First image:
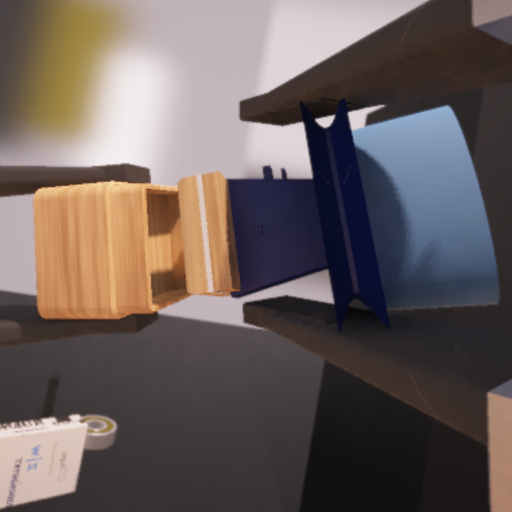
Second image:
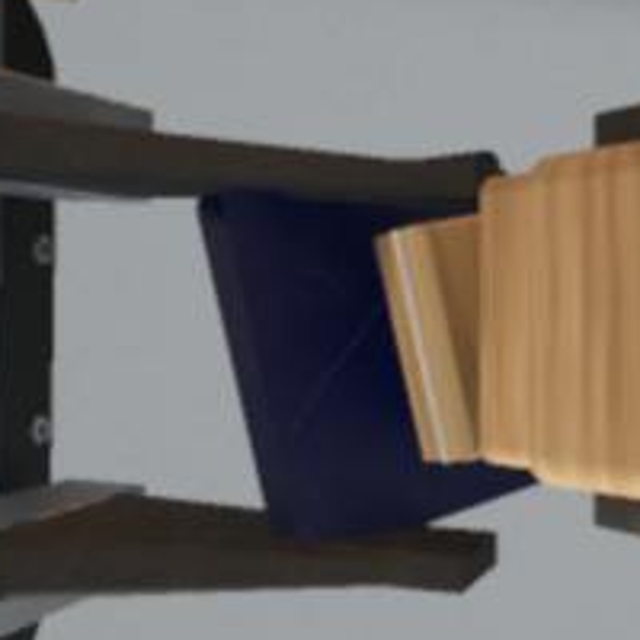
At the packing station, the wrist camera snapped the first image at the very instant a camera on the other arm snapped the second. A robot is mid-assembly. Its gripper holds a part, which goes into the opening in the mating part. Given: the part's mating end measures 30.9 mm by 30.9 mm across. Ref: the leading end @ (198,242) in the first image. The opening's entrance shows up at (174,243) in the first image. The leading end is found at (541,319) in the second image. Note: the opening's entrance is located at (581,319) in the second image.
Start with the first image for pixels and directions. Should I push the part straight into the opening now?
No. Tilt the part's tail end 6° down in the image and 6° toward the camera, pivoting on its leading end. Roll it 11° counterclockwise, as seen from its tail end. Then slide it straight in.

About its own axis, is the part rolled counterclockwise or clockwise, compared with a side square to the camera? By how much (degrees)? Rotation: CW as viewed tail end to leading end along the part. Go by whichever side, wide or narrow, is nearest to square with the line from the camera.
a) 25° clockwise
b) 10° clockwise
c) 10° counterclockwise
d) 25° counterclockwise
b

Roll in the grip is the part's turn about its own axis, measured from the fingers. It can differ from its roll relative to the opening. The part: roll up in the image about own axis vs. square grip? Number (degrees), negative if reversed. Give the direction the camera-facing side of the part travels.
12
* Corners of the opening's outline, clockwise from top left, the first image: (145,188), (192,192), (198,289), (152,308)
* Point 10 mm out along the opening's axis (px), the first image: (205,242)
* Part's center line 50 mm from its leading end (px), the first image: (373,215)
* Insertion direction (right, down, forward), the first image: [-0.95, 0.08, 0.30]
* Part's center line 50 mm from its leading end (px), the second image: (369,348)
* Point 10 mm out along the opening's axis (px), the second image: (529,319)
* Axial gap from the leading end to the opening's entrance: 7.8 mm
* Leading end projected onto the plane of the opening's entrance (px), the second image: (581,319)
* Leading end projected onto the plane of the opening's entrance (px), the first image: (174,244)

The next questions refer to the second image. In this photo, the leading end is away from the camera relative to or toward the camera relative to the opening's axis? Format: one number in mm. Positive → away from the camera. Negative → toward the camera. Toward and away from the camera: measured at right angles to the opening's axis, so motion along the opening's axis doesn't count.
0.0
